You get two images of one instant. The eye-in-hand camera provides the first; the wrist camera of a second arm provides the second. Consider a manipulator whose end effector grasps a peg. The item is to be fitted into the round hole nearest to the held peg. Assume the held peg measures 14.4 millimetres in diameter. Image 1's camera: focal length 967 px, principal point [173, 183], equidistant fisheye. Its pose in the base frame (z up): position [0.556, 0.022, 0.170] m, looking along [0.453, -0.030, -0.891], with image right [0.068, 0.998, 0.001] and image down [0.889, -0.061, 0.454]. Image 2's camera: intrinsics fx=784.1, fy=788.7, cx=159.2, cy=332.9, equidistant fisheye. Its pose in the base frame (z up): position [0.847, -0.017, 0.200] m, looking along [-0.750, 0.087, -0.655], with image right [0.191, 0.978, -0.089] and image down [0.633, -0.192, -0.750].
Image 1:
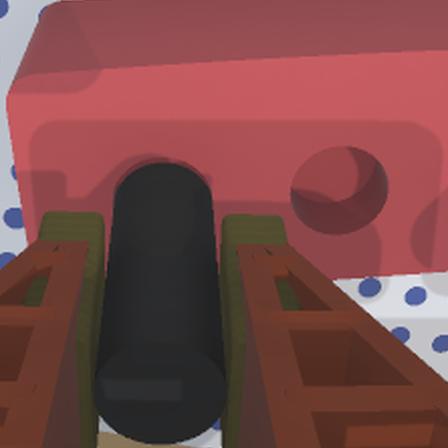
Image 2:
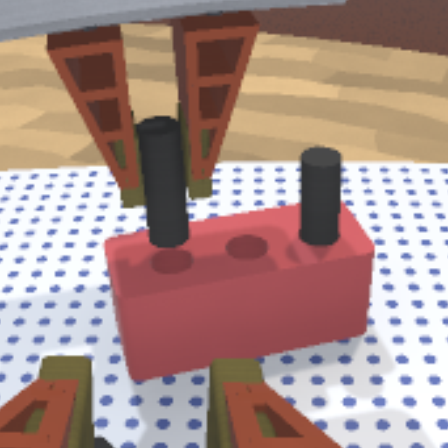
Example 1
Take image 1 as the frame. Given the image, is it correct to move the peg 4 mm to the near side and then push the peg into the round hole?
Not yet. That move goes the wrong way. Shift the peg 4 mm to the far side. Then slide it straight in.
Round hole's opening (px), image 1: [162, 202]
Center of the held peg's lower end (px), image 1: [163, 207]
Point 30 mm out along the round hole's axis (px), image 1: [160, 313]
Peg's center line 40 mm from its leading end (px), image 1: [160, 379]
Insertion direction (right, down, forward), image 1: [0.00, -0.45, 0.89]
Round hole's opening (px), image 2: [171, 261]
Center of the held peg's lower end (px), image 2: [169, 236]
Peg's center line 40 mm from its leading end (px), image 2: [158, 133]
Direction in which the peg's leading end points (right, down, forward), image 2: [0.09, 0.75, 0.65]
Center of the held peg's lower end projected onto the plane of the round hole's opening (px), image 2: [171, 255]
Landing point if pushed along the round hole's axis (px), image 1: [163, 182]
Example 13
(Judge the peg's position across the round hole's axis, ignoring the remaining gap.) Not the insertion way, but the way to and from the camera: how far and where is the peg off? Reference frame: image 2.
4 mm too far from the camera
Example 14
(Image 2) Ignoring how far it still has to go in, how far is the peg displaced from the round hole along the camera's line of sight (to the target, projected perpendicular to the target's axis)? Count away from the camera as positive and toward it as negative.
+4 mm
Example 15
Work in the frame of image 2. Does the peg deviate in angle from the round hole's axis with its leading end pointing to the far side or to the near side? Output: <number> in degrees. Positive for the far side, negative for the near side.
0
